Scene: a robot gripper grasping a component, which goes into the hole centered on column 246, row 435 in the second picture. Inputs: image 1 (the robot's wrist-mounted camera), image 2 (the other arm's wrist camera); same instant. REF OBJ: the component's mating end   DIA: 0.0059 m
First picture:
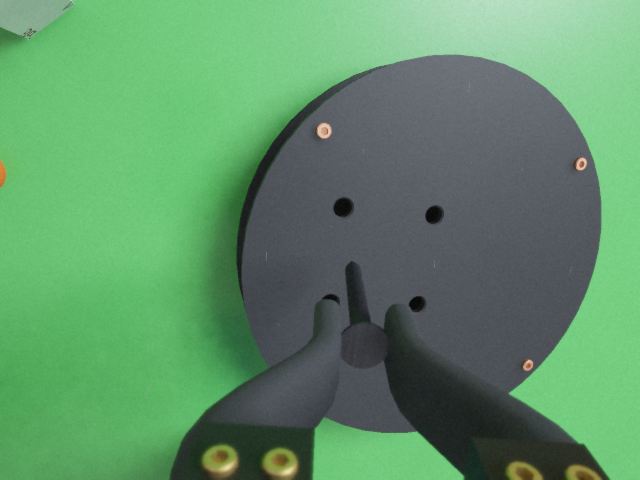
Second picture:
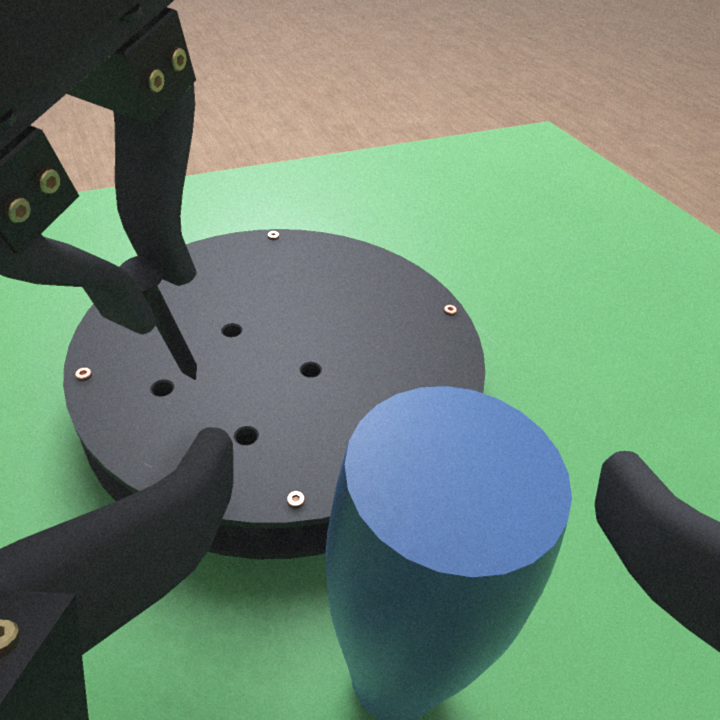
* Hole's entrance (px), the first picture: (329, 303)
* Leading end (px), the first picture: (351, 261)
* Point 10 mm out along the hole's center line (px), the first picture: (336, 313)
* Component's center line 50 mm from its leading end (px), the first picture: (360, 324)
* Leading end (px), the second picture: (195, 379)
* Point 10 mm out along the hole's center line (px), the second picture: (244, 418)
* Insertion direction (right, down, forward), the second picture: [-0.07, 0.71, 0.70]
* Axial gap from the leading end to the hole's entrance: 14.6 mm
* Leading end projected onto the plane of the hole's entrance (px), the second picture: (199, 405)
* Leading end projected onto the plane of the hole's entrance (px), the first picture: (340, 250)
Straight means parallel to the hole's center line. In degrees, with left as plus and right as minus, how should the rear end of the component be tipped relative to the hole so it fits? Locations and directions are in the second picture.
-8.5°
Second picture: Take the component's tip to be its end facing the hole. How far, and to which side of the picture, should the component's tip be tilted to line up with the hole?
8.5° to the left
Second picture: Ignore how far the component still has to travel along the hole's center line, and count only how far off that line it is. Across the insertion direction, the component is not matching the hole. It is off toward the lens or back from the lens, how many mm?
Back from the lens, 18.0 mm.
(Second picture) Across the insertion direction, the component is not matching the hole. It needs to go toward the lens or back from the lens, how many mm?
Toward the lens, 18.0 mm.
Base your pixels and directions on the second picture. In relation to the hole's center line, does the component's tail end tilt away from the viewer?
No
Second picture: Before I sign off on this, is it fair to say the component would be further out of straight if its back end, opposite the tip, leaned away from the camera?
No
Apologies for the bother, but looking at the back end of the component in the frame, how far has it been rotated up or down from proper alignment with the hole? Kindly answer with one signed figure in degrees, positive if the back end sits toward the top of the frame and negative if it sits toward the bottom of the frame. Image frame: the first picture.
-1.8°
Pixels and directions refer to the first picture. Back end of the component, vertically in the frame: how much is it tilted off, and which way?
1.8°, down
